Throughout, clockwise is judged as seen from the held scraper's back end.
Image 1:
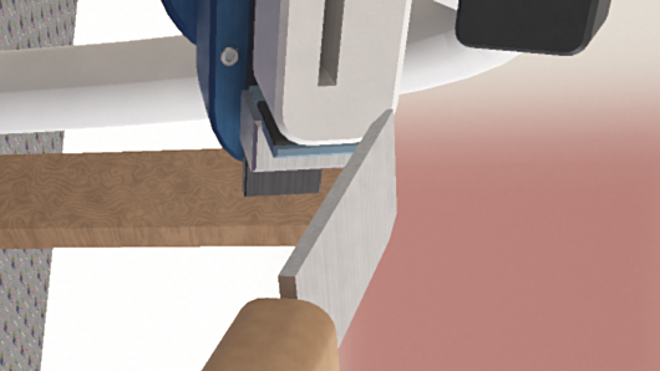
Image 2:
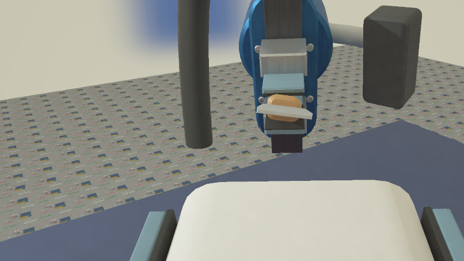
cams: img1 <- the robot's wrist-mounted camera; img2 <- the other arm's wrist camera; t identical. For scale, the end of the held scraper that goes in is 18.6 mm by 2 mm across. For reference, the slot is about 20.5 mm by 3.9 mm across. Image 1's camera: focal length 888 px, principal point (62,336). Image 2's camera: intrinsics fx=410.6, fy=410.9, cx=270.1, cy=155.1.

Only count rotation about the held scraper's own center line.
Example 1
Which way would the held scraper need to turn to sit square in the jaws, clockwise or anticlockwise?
Clockwise
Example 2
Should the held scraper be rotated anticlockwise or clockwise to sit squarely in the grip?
Clockwise
